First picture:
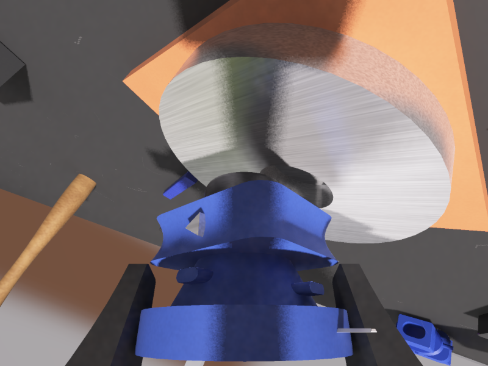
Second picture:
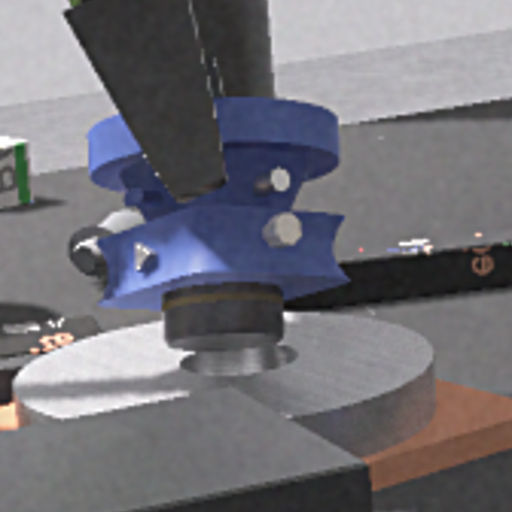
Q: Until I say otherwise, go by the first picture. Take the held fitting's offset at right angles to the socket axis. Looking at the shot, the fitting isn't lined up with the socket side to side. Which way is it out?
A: Left
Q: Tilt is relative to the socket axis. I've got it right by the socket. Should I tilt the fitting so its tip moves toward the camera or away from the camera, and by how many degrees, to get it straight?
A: Tip toward the camera, 3°
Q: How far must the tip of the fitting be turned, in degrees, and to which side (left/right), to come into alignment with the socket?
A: 23 degrees, right
